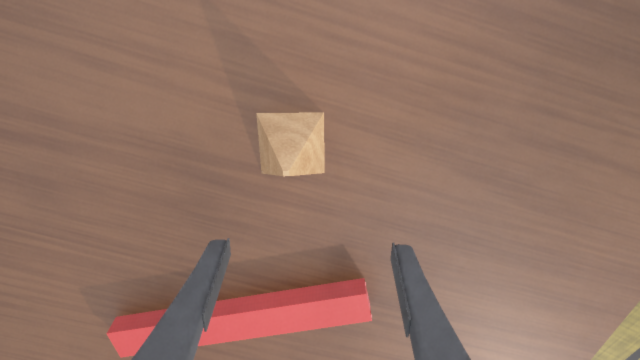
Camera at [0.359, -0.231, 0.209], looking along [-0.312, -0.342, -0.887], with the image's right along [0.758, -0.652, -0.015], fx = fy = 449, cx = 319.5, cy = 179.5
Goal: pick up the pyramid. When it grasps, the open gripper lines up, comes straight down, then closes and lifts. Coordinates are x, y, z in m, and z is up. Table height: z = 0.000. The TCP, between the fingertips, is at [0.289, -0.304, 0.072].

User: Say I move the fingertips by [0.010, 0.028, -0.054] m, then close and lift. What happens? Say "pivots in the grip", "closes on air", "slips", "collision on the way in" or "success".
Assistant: closes on air
